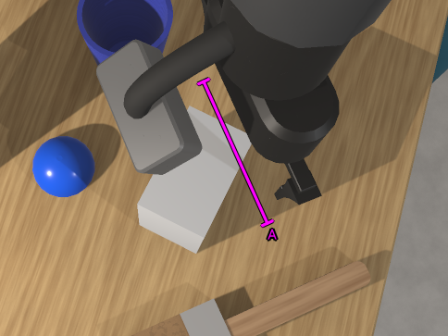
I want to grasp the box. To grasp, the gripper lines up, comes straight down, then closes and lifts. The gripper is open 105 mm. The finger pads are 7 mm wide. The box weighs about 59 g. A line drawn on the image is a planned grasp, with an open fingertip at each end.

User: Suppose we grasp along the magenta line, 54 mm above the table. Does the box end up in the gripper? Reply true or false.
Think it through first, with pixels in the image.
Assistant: Open fingertips: (203, 81) and (267, 223)
Way in: clear.
The fingers overlap it by 17 mm from their tips.
They meet a corner or a slope.
That's too steep for friction to hold.
Answer: false
